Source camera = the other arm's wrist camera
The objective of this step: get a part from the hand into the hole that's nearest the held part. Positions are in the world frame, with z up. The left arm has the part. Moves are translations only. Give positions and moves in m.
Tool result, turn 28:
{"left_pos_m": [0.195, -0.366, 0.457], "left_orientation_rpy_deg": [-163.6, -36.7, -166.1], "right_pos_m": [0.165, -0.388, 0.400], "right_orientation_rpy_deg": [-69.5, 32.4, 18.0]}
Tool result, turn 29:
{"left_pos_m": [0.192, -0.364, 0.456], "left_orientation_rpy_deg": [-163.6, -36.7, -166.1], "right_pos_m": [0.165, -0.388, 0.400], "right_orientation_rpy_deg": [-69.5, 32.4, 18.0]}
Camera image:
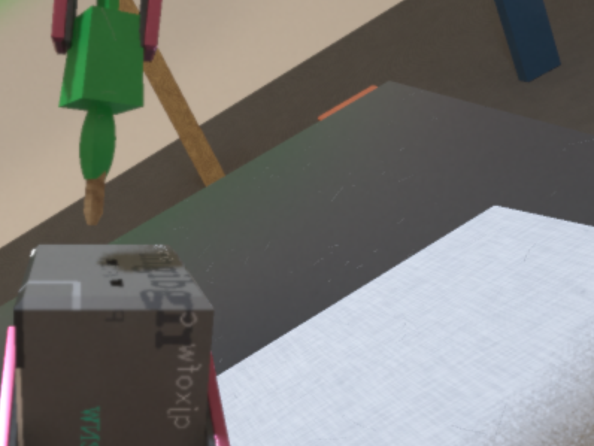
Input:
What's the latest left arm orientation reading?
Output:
[-163.6, -36.7, -166.1]
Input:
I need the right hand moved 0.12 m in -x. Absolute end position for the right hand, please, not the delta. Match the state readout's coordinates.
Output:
[0.045, -0.388, 0.400]
